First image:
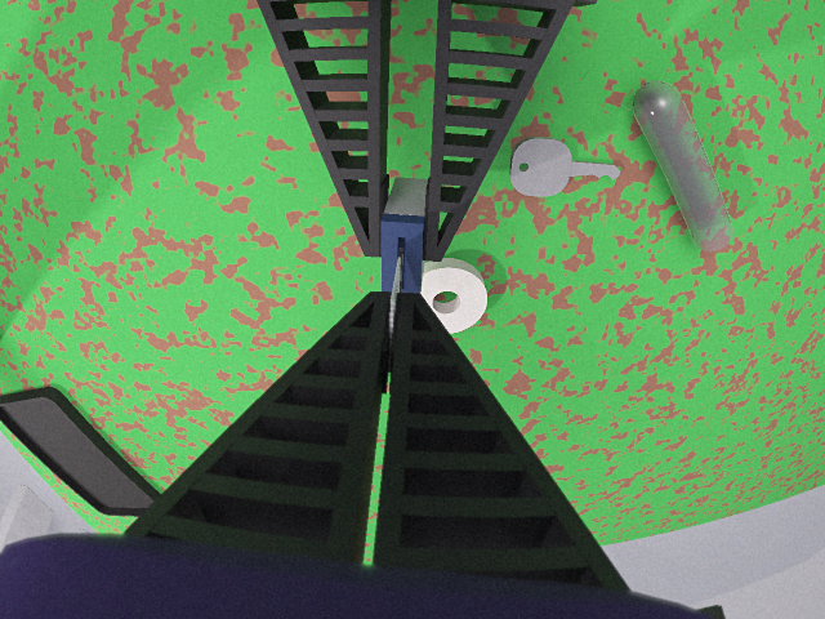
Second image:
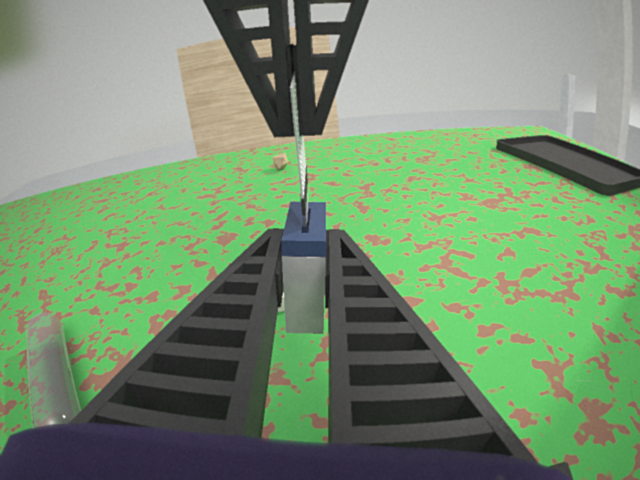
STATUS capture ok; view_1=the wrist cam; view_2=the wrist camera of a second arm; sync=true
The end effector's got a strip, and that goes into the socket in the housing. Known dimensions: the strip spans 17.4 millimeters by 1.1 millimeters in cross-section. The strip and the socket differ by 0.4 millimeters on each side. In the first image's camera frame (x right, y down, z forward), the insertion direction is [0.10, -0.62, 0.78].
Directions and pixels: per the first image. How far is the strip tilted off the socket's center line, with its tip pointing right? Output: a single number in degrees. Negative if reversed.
-1
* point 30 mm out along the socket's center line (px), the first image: (387, 330)
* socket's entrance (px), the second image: (306, 219)
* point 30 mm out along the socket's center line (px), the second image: (305, 120)
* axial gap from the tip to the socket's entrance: 3 mm
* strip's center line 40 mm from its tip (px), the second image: (294, 81)
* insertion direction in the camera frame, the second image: [-0.01, 0.88, 0.47]
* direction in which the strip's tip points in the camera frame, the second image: [0.06, 0.73, 0.68]
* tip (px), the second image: (306, 207)

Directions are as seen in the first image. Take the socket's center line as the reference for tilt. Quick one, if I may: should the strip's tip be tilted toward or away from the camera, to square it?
Toward

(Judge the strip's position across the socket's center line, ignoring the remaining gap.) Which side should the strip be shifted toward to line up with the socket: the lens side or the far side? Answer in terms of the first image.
the lens side

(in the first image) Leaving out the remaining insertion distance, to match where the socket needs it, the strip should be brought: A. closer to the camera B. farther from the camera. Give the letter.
A
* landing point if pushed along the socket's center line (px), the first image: (401, 270)
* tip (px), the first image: (400, 275)
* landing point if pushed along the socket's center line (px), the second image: (306, 216)
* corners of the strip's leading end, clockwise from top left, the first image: (399, 247), (403, 247), (401, 302), (397, 302)
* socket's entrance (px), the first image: (401, 264)
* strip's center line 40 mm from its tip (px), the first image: (391, 335)

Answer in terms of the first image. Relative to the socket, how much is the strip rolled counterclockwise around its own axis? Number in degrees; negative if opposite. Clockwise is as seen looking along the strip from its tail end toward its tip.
0
